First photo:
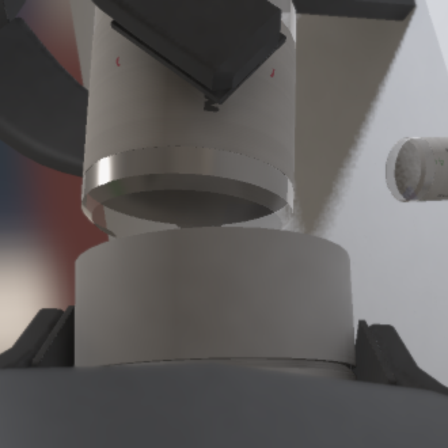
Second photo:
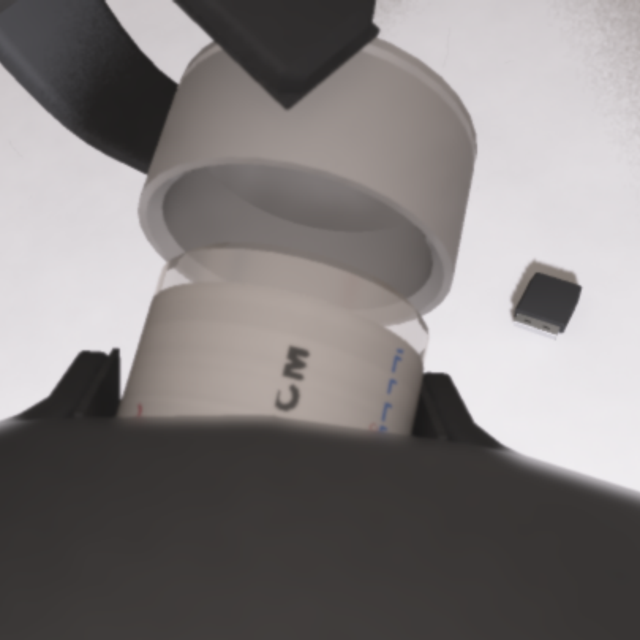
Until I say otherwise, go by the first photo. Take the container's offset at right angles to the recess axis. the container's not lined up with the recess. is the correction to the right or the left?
to the right

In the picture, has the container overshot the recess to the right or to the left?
It has overshot to the left.

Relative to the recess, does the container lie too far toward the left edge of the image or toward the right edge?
It lies too far toward the left edge.

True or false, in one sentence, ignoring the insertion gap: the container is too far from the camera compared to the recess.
True, it is too far from the camera.

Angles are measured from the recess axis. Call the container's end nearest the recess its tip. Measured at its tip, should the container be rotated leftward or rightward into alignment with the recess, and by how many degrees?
Rightward, 3°
